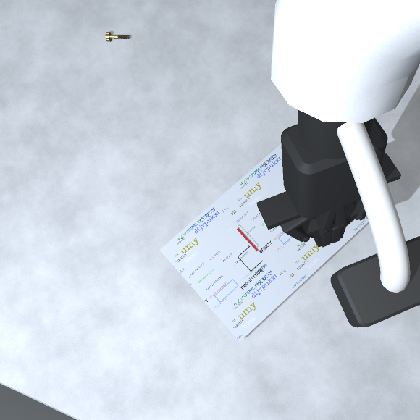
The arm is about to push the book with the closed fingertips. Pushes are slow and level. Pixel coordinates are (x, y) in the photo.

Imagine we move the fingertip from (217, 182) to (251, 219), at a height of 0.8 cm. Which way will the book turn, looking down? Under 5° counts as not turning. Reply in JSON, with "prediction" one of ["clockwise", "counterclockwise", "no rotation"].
{"prediction": "no rotation"}
